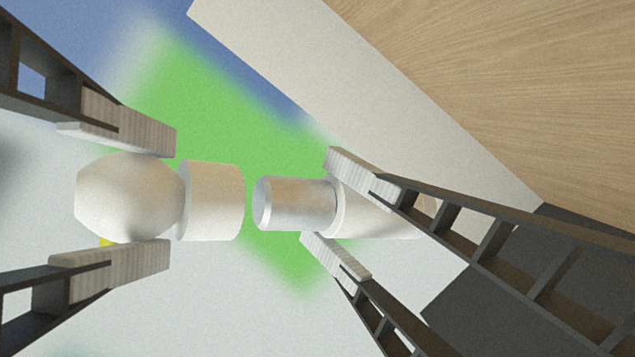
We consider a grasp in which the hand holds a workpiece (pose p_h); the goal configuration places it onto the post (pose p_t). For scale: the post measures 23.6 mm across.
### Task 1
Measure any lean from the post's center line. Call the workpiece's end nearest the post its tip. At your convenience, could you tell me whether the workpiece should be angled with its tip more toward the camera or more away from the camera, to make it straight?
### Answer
Toward
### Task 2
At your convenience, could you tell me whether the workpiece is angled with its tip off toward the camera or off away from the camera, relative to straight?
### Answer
Away
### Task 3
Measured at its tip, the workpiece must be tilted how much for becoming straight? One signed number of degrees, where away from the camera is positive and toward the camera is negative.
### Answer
-9.8°
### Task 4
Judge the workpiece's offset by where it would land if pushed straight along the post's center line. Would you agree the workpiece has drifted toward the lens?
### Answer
Yes
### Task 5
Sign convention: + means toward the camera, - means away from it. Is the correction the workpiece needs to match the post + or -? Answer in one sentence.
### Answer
The correction is -.
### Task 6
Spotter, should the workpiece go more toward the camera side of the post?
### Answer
No
